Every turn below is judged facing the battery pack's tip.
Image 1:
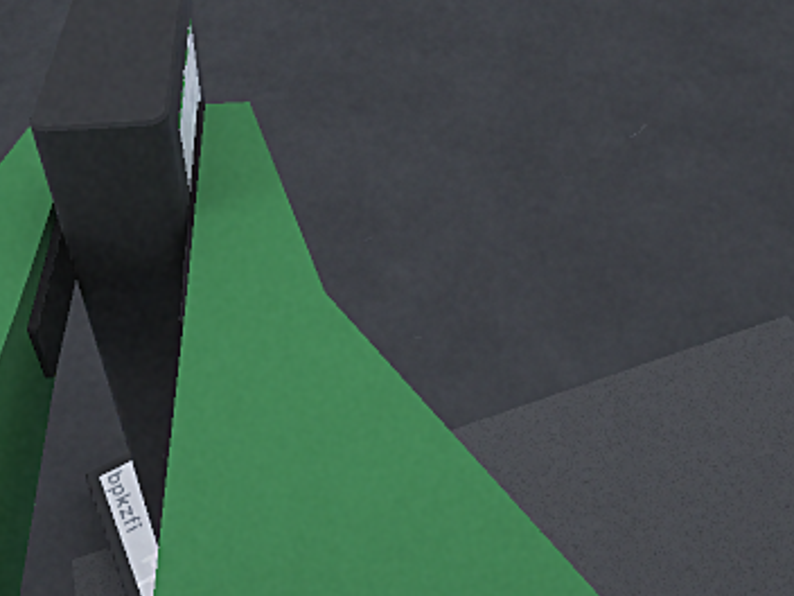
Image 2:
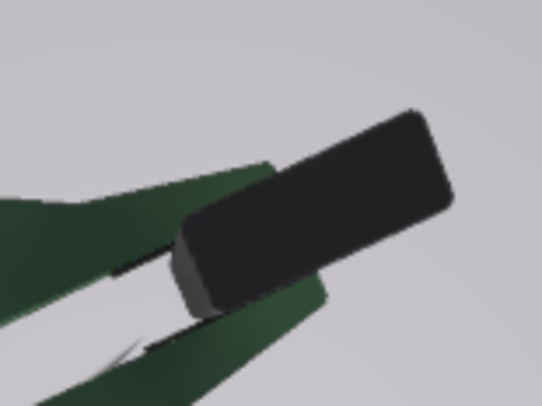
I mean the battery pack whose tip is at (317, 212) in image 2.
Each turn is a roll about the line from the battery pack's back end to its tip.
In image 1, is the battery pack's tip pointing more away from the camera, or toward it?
Away
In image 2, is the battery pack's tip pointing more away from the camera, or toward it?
Toward
